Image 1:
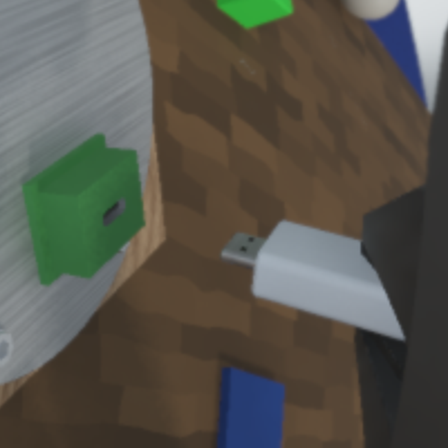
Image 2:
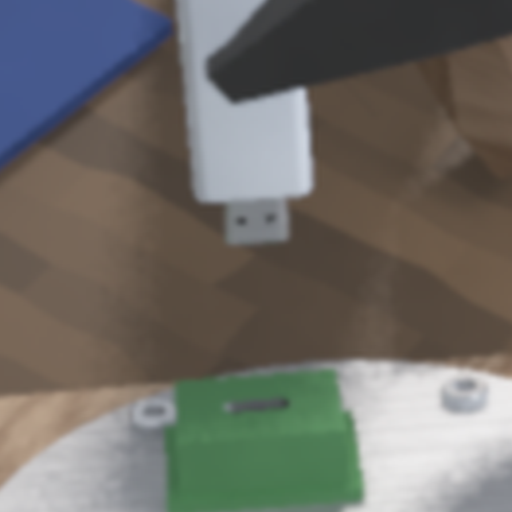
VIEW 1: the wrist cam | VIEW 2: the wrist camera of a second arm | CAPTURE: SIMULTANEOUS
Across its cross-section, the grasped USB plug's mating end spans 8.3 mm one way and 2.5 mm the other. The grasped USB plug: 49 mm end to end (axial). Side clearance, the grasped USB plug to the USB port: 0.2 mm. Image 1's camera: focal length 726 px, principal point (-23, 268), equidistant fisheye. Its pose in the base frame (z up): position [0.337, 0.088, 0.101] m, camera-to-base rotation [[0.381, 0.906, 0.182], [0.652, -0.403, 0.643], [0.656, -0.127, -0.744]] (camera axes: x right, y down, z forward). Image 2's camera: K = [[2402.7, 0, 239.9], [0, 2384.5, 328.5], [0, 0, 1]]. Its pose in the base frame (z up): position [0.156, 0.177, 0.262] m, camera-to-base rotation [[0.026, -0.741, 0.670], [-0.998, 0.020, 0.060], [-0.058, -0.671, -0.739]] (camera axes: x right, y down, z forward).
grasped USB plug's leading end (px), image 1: (228, 245)
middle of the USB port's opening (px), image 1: (114, 212)
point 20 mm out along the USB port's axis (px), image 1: (214, 226)
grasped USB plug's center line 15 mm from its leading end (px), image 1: (312, 269)
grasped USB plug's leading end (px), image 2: (257, 240)
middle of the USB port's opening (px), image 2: (258, 405)
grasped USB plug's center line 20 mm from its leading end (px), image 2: (245, 91)
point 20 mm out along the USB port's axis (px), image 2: (246, 272)
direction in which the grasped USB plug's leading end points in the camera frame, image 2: [0.08, 0.92, 0.38]
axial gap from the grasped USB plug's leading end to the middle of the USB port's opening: 23 mm
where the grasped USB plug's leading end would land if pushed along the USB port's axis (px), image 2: (270, 395)
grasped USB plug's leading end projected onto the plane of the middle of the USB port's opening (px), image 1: (111, 227)
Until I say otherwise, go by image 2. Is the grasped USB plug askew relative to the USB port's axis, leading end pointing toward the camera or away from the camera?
toward
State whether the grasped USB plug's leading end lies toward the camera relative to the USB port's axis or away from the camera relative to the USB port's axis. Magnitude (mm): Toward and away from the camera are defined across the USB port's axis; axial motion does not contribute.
2 mm away
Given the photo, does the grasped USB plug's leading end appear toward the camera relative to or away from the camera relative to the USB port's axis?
away
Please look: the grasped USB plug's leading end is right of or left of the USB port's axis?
right
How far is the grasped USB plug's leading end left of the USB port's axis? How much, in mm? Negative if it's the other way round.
-2
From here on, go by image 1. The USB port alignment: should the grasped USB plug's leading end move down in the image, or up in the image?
up
